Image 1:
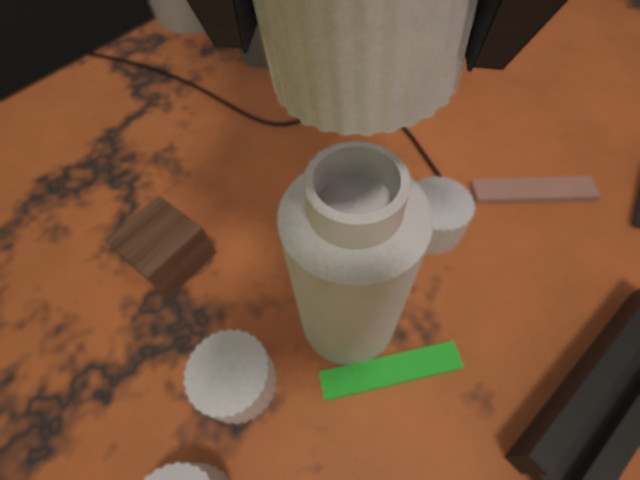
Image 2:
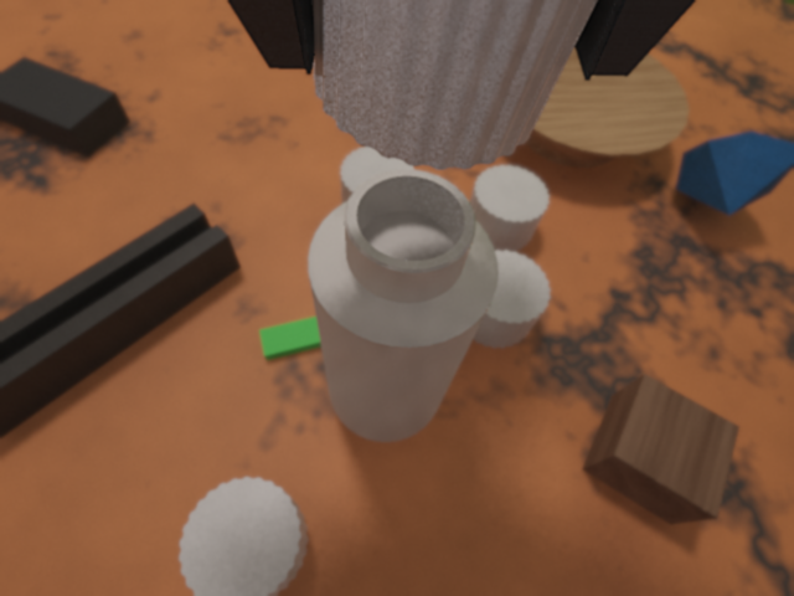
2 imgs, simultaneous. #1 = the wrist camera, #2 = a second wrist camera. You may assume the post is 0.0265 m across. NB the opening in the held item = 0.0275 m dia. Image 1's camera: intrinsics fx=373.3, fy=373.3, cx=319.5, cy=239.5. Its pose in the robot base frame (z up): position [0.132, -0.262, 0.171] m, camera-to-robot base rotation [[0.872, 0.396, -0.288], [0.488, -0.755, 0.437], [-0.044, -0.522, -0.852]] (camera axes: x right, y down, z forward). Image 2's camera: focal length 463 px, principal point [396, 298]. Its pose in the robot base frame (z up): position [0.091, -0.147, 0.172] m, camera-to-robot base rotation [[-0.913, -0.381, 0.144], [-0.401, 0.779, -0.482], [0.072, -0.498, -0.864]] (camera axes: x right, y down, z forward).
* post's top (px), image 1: [356, 178]
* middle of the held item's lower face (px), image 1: [364, 72]
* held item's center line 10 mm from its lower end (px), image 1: [363, 14]
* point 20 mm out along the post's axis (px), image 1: [360, 112]
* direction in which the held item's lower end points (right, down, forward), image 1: [0.11, 0.53, 0.84]
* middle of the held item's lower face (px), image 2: [428, 85]
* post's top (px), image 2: [410, 215]
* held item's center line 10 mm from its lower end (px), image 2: [443, 16]
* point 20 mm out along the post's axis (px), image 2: [423, 135]
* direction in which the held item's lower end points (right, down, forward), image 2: [-0.14, 0.48, 0.86]
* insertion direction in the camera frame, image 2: [-0.07, 0.50, 0.86]
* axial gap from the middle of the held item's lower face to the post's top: 2.90 cm
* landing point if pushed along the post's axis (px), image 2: [409, 215]
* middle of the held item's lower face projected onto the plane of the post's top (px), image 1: [357, 178]
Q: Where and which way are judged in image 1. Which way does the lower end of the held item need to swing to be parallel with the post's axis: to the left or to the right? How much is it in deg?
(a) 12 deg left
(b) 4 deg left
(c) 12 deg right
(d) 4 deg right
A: b
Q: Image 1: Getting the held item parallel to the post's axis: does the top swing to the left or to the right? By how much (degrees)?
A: right, 4 deg
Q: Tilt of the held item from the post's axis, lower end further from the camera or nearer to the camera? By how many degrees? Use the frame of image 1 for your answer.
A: nearer, 1 deg
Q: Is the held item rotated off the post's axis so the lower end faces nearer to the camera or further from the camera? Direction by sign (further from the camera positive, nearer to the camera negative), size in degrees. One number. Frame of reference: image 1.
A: -1
